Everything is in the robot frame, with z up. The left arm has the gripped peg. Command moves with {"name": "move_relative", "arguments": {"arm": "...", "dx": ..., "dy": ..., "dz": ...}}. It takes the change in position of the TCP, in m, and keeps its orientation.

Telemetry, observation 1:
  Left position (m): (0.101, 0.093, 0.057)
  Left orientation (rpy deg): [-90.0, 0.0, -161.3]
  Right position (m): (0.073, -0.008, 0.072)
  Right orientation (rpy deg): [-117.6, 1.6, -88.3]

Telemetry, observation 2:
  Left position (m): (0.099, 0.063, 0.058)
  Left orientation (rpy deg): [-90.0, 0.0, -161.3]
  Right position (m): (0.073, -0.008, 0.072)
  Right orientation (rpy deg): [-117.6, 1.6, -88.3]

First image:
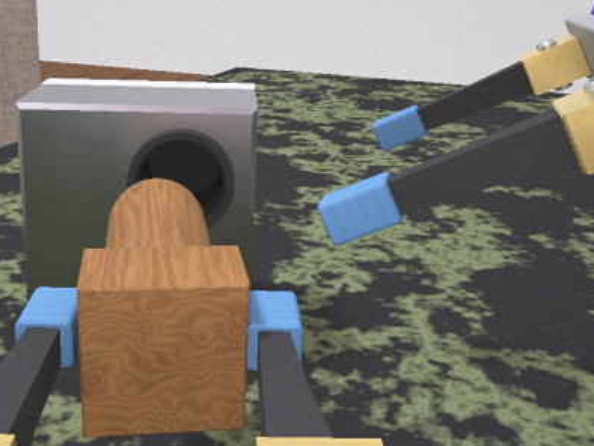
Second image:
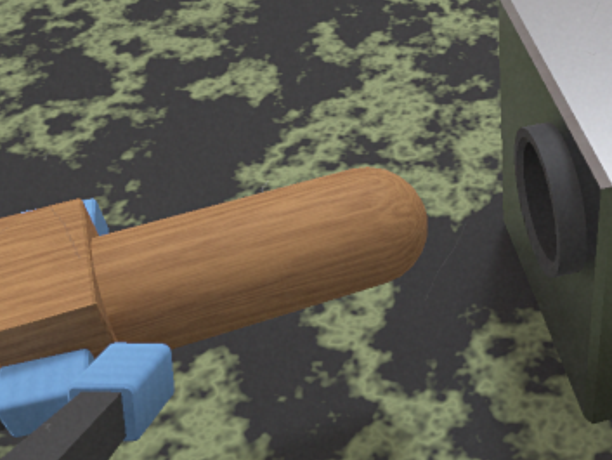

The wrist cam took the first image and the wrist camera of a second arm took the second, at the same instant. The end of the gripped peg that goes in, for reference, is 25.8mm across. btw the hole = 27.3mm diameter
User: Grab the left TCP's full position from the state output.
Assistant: (0.099, 0.063, 0.058)
